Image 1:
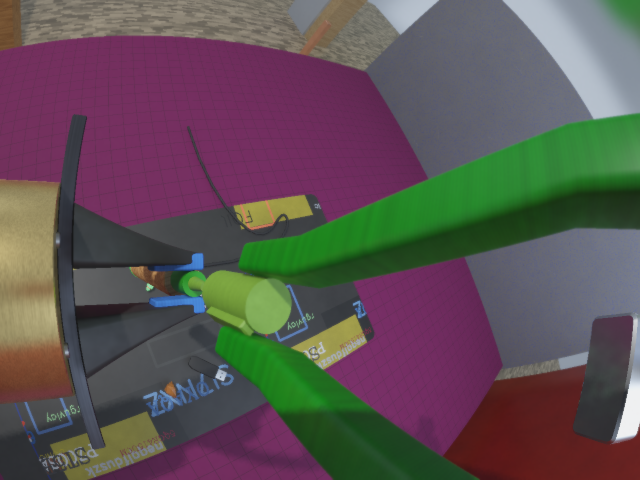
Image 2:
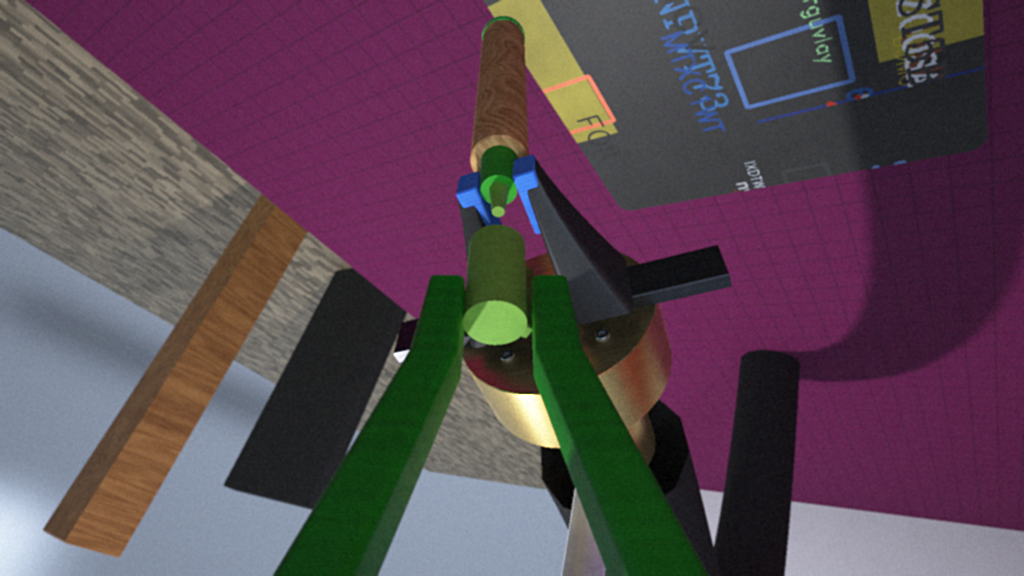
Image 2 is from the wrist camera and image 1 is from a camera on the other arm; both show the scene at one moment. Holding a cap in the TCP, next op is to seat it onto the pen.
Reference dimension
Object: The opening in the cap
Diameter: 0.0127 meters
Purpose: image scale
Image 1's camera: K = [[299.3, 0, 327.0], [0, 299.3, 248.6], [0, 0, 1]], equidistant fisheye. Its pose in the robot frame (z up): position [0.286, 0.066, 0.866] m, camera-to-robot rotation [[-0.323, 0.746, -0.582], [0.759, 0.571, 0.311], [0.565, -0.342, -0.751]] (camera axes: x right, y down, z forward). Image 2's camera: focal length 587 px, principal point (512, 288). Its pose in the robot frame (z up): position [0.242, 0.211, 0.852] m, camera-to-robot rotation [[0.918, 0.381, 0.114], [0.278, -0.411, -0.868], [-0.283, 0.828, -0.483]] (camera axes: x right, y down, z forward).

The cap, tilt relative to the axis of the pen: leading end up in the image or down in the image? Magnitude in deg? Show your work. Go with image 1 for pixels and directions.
Leading end at (221, 292)
20 mm back along its center line: (252, 301)
If it were straight, that would be at (252, 301)
The difference has a component of 0.1 px down in the image
At about 3.43 px/mm, that's 0.1 / 3.43 = 0.0 mm
Its rear end leans asin(0.0 / 20) = 0° that way
So: 0°

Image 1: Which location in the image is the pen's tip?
(204, 287)

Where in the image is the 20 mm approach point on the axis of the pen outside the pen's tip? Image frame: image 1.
(228, 294)

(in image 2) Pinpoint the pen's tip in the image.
(498, 211)

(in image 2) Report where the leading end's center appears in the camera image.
(497, 246)

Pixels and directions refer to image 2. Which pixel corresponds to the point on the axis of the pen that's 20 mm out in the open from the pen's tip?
(496, 256)

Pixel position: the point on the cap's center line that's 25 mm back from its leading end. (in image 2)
(495, 312)

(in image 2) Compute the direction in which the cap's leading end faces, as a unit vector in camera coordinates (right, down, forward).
[0.00, -0.69, 0.73]

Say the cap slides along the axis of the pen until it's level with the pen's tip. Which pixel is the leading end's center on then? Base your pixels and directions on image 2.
(498, 212)

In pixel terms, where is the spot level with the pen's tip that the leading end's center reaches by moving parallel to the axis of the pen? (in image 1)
(204, 286)
